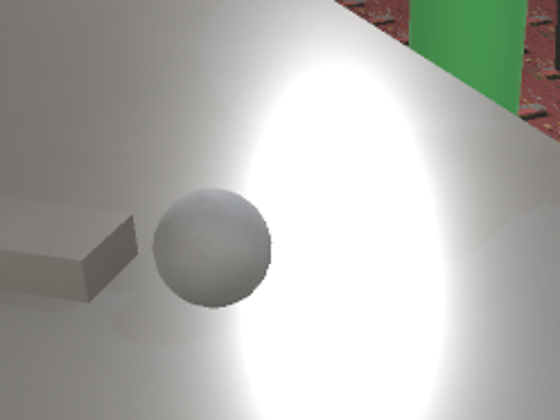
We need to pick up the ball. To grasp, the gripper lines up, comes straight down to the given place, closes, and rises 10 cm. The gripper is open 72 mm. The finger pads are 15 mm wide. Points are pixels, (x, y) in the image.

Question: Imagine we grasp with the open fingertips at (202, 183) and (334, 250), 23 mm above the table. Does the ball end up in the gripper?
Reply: No.
